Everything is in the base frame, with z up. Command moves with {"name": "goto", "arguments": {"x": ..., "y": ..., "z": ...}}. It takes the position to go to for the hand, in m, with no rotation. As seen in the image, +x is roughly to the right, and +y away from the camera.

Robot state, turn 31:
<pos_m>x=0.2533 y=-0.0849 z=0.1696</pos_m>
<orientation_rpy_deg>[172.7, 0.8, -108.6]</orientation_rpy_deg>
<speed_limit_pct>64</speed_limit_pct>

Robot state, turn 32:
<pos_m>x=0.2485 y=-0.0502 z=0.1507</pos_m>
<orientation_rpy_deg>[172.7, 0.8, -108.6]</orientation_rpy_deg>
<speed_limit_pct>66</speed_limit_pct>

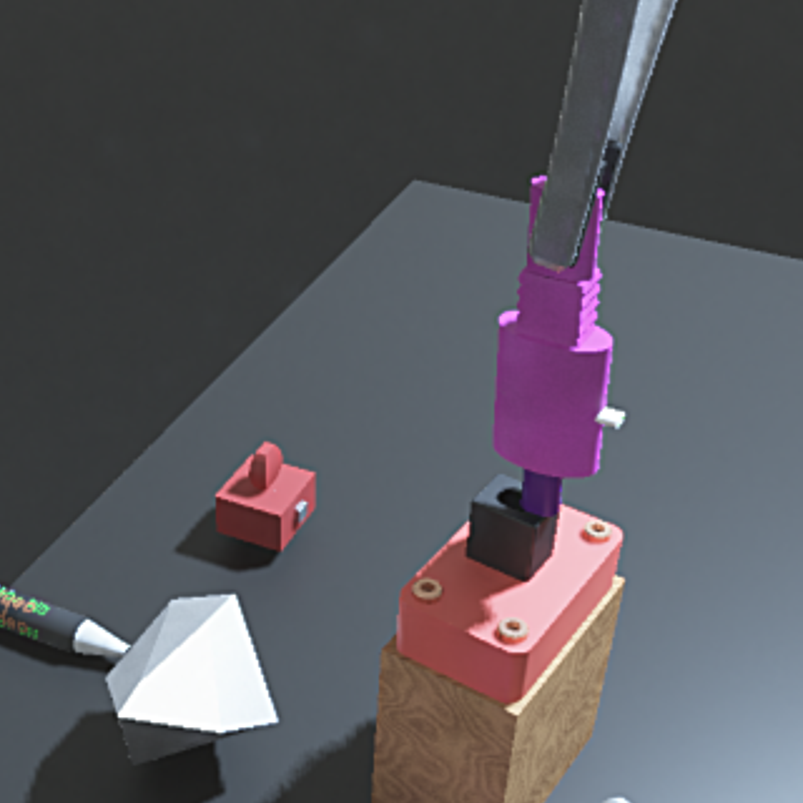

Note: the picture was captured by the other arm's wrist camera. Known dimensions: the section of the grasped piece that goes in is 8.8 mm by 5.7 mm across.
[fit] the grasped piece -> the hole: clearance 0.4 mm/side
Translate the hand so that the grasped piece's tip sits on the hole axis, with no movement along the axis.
{"name": "goto", "arguments": {"x": 0.2432, "y": -0.0477, "z": 0.1507}}
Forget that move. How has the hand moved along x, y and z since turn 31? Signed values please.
x=-0.0048 y=0.0347 z=-0.0189
